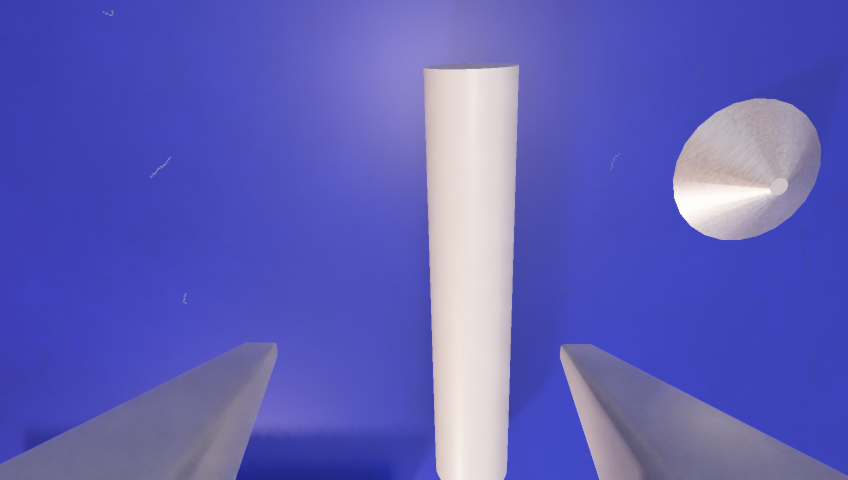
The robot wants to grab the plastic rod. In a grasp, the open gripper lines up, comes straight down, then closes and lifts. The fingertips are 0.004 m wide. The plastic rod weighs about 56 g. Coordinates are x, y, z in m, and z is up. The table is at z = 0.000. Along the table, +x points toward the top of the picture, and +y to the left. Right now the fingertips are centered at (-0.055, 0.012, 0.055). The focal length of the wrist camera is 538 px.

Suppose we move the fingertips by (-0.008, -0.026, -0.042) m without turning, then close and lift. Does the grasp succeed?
Yes.

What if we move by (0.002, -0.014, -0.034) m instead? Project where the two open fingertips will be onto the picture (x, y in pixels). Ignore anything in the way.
(357, 276) and (582, 277)

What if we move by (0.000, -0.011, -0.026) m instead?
(340, 296) and (576, 297)

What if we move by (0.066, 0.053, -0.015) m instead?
(5, 32) and (314, 35)

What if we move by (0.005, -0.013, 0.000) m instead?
(334, 330) and (621, 332)

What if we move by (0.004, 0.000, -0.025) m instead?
(299, 283) and (538, 284)

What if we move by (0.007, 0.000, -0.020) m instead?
(294, 282) and (543, 283)
